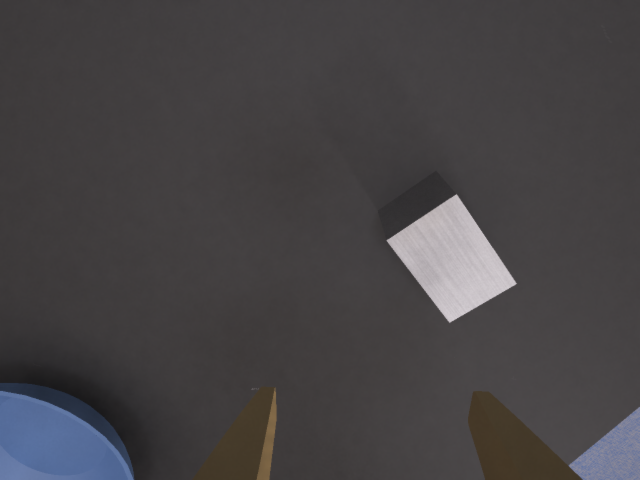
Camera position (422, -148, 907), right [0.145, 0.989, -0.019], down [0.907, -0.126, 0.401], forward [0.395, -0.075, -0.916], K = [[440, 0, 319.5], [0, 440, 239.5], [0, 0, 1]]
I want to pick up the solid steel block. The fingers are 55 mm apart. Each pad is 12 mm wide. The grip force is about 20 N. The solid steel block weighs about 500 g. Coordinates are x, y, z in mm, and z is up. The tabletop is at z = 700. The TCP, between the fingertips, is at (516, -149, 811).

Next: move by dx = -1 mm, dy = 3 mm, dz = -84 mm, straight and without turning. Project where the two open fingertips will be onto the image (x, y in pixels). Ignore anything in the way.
(302, 264) and (423, 266)

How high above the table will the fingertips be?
27 mm

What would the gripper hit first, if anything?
The solid steel block
